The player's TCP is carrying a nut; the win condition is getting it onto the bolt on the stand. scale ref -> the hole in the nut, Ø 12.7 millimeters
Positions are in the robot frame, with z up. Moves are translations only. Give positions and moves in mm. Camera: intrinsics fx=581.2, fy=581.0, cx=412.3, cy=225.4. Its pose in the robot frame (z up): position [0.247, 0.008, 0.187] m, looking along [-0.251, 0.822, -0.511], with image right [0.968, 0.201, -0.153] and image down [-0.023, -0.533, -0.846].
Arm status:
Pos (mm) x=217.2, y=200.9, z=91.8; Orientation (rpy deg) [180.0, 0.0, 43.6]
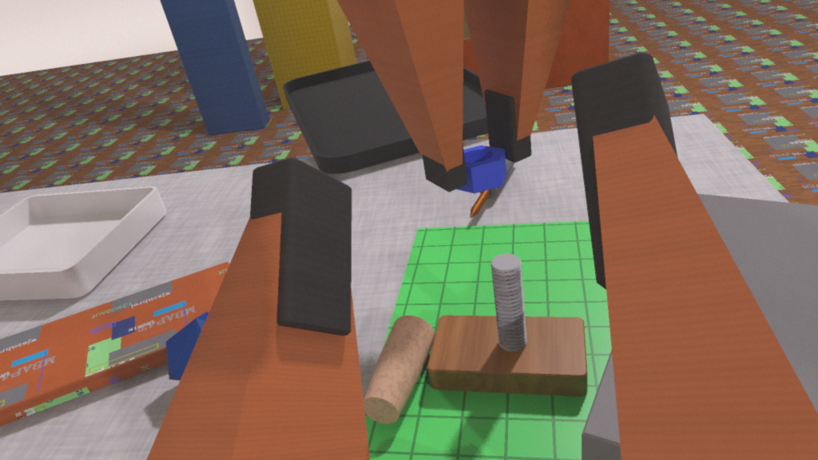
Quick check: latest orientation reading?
[180.0, 0.0, 43.6]
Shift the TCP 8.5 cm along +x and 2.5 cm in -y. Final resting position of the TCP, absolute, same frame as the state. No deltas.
x=302.2, y=175.9, z=91.8
